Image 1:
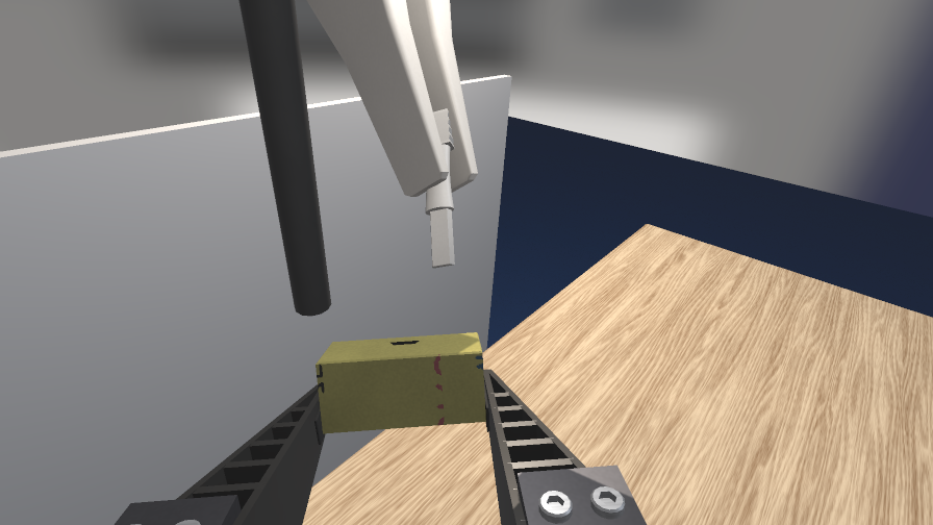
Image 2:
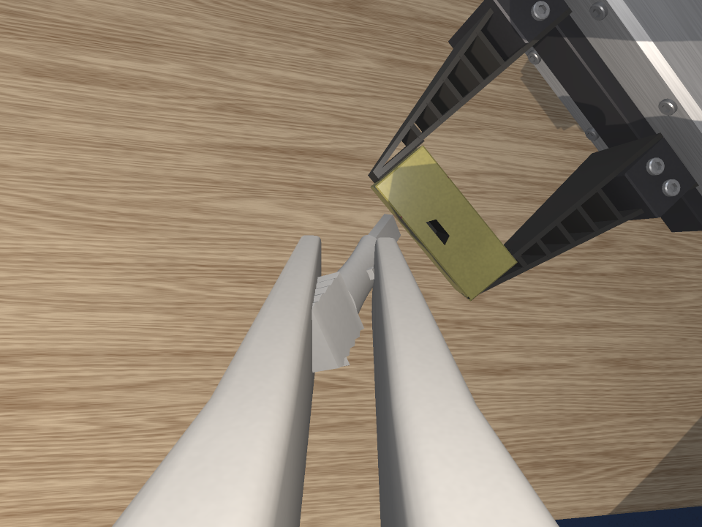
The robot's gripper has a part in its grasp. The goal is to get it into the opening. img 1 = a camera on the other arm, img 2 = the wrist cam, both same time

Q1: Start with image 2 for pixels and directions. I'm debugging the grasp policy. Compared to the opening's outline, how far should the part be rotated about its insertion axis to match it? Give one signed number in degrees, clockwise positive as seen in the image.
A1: -20°

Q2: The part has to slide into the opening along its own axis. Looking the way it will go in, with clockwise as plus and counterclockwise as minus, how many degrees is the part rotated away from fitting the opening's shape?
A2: +20°

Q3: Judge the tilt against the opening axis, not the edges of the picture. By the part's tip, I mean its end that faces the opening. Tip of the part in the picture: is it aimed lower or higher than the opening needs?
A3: higher

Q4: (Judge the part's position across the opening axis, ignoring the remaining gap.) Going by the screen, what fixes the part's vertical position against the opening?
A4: Bring it lower

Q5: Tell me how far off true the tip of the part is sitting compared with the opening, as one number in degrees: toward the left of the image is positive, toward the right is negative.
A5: -20°

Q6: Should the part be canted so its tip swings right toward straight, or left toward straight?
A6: Left

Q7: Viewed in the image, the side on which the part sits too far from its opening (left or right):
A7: Left

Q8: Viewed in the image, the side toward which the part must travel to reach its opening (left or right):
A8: Right
